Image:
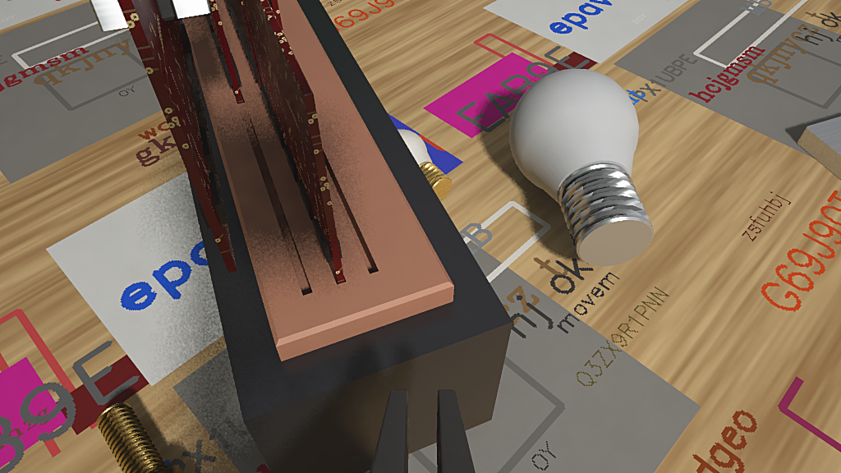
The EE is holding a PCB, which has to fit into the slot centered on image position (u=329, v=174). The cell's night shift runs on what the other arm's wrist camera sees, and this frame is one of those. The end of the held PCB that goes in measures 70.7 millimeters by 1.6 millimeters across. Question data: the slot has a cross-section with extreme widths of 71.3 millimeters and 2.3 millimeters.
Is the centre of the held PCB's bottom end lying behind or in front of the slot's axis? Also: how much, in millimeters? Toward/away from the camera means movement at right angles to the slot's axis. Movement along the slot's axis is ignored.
5.1 mm in front
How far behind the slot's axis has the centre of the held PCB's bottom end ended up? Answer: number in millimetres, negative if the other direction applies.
-5.1
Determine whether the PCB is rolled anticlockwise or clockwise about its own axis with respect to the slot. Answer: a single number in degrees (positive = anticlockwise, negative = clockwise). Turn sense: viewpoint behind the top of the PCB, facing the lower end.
-2
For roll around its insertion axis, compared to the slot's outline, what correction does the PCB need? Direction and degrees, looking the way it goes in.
Counterclockwise 2°
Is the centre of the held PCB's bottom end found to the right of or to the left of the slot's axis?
left
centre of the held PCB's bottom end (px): (210, 157)
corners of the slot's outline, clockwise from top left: (293, 101), (300, 99), (377, 268), (368, 271)
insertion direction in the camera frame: [0.00, 0.65, 0.76]
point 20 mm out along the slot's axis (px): (320, 114)
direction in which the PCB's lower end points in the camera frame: [0.00, 0.65, 0.76]
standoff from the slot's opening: 18.2 mm
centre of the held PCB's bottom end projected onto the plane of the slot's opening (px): (229, 210)
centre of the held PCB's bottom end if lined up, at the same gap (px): (321, 120)
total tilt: 0°
